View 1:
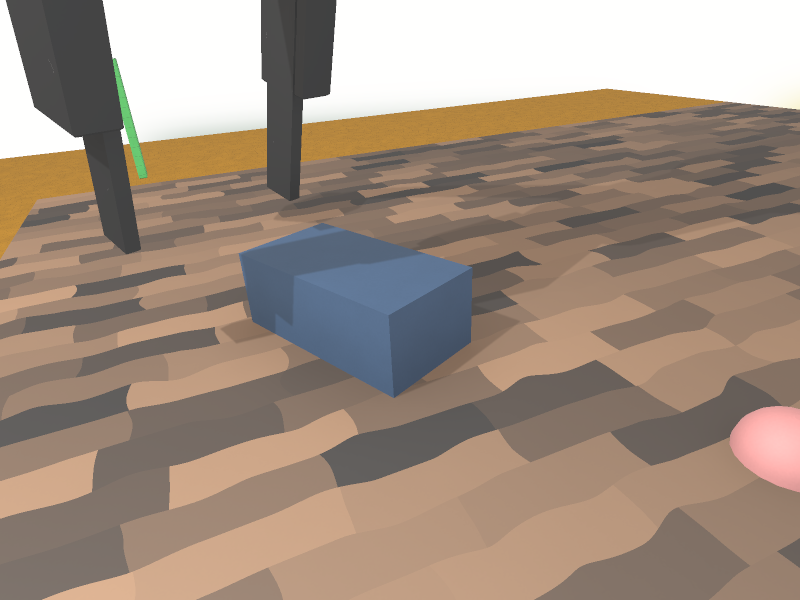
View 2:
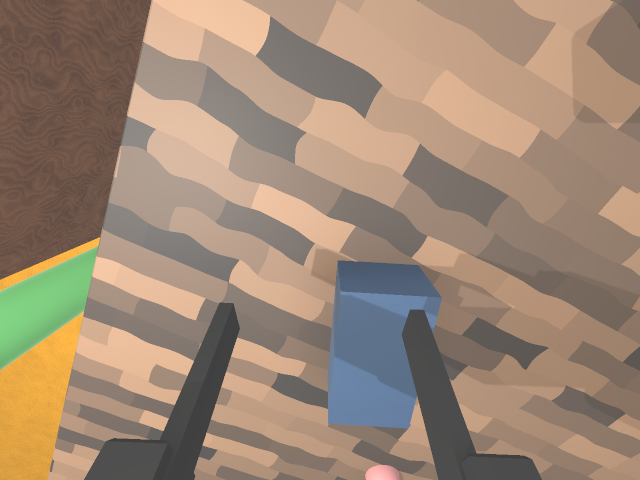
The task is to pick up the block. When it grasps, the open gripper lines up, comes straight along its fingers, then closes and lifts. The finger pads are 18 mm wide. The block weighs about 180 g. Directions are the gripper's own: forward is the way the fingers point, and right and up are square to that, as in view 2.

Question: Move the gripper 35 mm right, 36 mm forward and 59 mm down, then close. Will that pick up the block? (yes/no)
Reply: yes

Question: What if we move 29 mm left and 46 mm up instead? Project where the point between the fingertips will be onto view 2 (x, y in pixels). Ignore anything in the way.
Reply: (241, 231)

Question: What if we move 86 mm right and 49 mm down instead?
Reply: (475, 380)
